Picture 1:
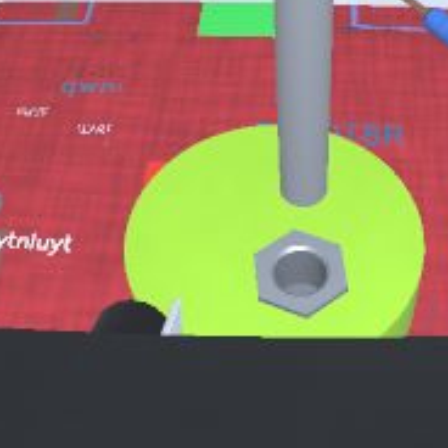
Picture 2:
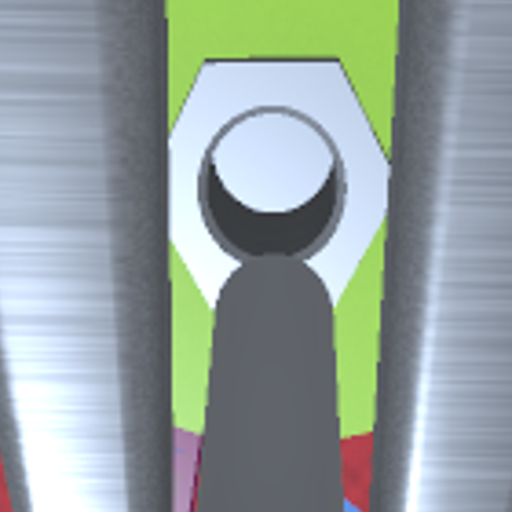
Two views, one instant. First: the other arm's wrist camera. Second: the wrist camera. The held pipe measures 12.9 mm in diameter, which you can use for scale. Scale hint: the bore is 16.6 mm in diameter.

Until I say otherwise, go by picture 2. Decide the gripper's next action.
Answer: Move the held pipe 0.001 m toward the top of the picture. Then guide it straight in.
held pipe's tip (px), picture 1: x=303, y=188
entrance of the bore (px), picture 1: x=300, y=270
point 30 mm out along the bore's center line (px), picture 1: x=299, y=214
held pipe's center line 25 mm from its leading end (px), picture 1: x=303, y=127
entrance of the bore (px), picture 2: x=271, y=190
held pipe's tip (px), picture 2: x=273, y=318
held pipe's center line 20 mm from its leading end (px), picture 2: x=272, y=387
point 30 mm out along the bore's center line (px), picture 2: x=269, y=266
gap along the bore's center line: 0.043 m
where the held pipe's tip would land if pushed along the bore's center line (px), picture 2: x=276, y=201
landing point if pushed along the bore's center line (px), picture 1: x=304, y=272
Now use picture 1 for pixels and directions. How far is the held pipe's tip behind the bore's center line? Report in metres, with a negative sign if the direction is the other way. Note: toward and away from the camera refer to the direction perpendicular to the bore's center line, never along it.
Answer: -0.001
